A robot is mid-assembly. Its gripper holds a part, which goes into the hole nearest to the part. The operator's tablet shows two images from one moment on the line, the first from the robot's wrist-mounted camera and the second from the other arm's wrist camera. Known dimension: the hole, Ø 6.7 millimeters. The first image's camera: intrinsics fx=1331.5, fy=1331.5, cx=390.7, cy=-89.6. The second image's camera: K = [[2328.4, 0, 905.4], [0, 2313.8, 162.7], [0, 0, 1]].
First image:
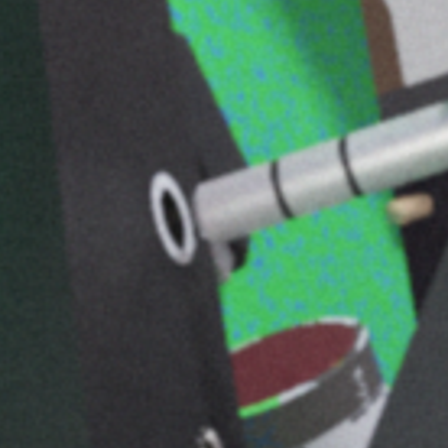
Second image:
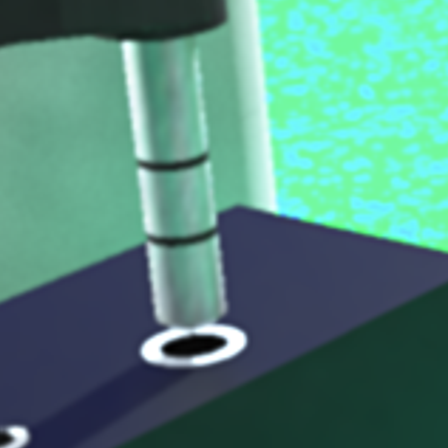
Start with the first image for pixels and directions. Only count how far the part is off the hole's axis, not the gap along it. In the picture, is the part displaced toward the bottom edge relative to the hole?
Yes
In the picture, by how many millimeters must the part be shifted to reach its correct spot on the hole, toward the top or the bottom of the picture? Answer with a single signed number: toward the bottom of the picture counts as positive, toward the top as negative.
-0.7 mm
